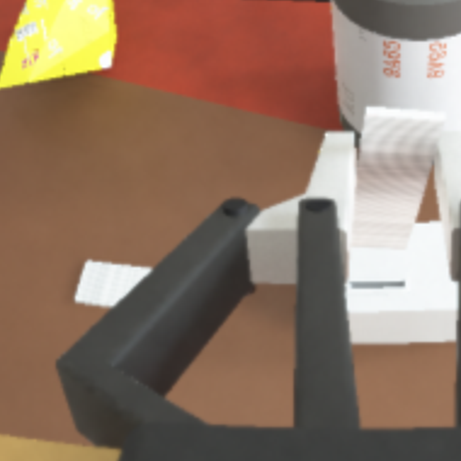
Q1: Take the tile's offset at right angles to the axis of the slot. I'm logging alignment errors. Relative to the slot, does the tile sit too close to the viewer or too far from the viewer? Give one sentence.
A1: It sits too close to the viewer.

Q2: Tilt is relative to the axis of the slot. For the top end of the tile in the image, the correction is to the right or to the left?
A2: left

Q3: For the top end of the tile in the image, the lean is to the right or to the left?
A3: right

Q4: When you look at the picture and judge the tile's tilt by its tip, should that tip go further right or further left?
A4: The tip should go further right.

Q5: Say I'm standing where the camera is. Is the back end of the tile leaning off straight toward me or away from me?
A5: Toward

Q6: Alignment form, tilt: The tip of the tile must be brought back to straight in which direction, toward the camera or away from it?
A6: The tip must be brought back 2.2° toward the camera.

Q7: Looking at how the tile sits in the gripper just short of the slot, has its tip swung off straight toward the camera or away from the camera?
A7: Its tip has swung 2.2° away from the camera.
